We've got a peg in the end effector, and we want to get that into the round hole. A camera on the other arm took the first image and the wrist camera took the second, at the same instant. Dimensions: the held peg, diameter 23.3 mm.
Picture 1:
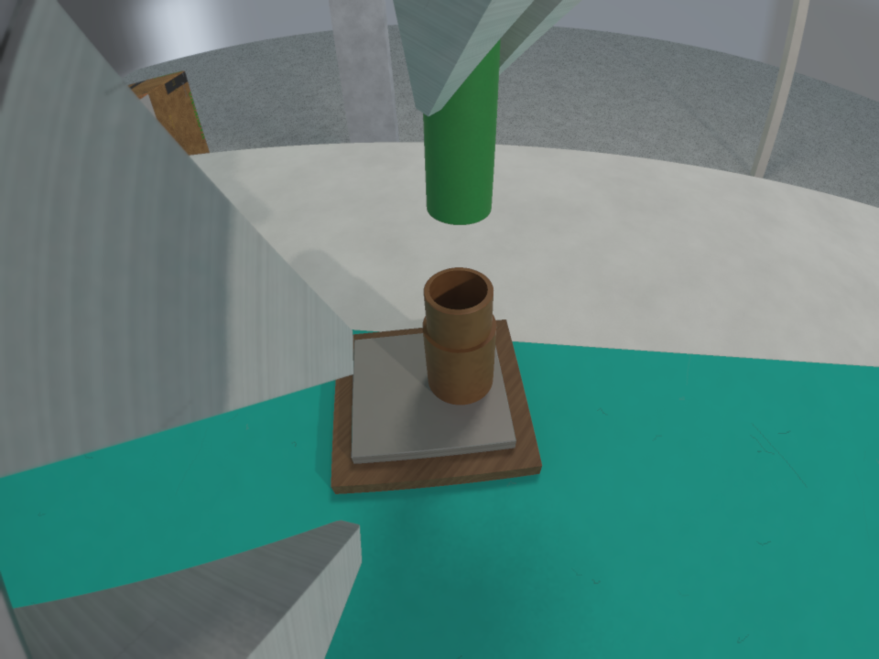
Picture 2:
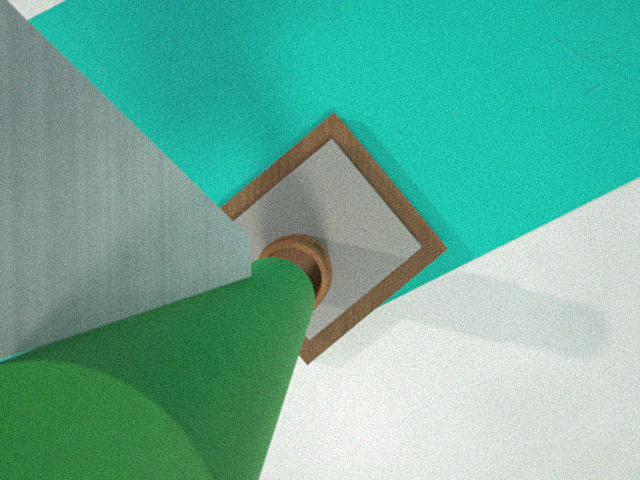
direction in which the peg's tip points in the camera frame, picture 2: [0.04, -0.02, 1.00]
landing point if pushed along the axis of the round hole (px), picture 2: [286, 280]
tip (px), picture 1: [459, 206]
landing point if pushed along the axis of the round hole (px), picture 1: [461, 290]
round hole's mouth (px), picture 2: [289, 280]
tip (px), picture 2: [272, 299]
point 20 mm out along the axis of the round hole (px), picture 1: [457, 250]
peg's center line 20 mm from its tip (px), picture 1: [459, 157]
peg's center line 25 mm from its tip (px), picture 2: [253, 320]
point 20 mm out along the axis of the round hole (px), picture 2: [284, 288]
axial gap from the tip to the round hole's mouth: 40.7 mm
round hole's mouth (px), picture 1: [458, 289]
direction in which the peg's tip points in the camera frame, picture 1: [0.02, 0.66, 0.75]
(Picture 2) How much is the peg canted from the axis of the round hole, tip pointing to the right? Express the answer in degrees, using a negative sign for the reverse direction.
+2
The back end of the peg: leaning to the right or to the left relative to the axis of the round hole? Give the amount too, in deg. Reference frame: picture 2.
2 deg left
